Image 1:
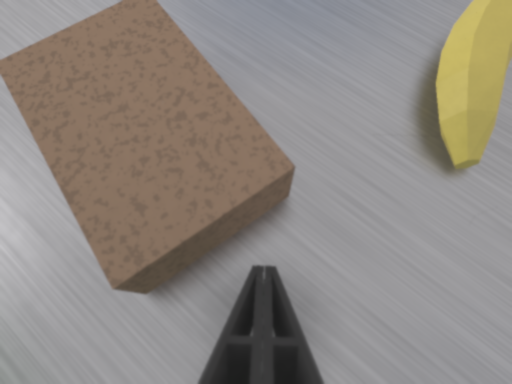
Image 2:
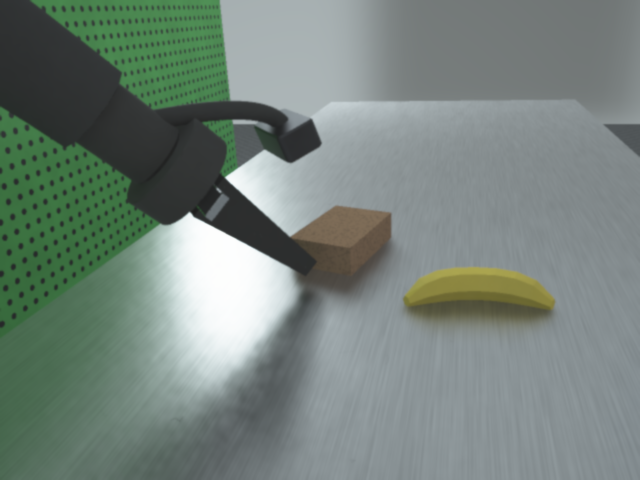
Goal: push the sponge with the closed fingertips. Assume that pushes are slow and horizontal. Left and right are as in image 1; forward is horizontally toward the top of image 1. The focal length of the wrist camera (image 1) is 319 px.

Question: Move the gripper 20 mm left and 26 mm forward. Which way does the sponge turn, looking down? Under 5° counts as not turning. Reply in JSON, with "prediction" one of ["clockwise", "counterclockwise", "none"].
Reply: {"prediction": "none"}
